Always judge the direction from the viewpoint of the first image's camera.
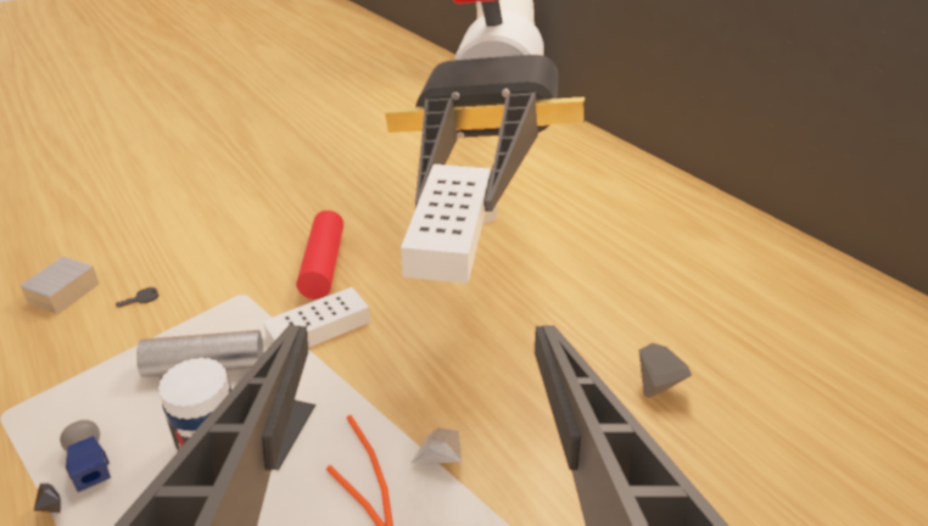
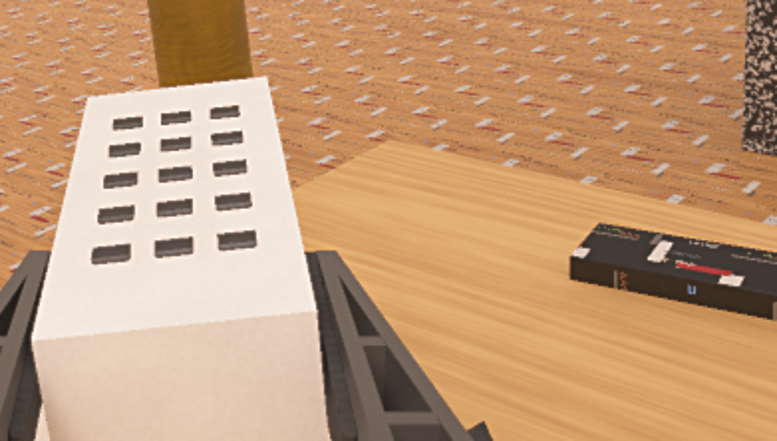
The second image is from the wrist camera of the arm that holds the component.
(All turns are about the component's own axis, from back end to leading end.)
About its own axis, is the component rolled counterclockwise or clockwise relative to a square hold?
Clockwise
